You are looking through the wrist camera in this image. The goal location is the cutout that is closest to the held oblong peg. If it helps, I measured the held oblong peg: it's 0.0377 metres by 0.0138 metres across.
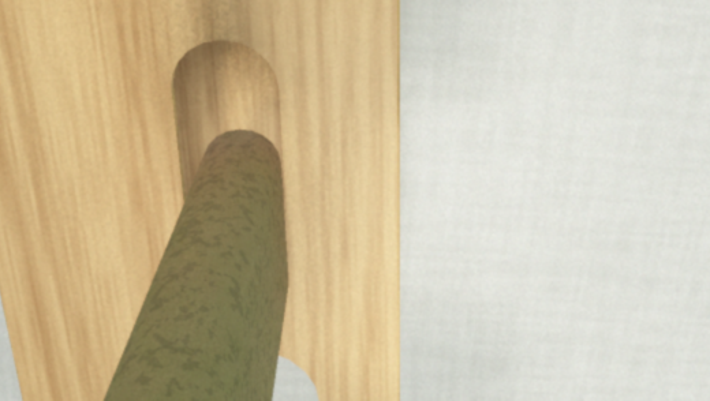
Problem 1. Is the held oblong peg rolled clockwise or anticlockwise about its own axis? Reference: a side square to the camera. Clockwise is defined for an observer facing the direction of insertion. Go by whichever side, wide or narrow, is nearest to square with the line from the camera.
Anticlockwise

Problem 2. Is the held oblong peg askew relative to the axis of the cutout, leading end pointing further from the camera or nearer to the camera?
Further

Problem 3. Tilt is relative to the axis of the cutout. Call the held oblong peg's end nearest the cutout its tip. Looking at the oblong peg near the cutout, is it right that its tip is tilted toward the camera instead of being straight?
No

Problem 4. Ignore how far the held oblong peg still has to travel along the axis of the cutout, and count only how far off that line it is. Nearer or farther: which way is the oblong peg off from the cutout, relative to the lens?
Farther

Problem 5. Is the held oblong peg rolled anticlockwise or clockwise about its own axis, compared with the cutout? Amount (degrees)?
Anticlockwise, 1°

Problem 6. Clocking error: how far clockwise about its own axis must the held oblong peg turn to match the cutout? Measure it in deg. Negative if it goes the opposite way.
1

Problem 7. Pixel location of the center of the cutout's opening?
[230, 151]

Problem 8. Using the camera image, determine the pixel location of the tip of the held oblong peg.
[247, 225]

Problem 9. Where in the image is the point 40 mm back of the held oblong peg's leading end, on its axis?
[212, 361]

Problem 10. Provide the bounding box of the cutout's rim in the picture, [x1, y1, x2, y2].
[172, 41, 285, 251]

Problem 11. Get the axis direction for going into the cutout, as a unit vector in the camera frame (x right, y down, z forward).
[-0.01, -0.40, 0.92]

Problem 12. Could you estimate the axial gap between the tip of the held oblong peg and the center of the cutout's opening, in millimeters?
1.7 mm

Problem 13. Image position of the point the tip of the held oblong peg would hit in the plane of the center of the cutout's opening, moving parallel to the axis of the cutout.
[248, 220]

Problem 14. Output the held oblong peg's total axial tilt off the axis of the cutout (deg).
5°
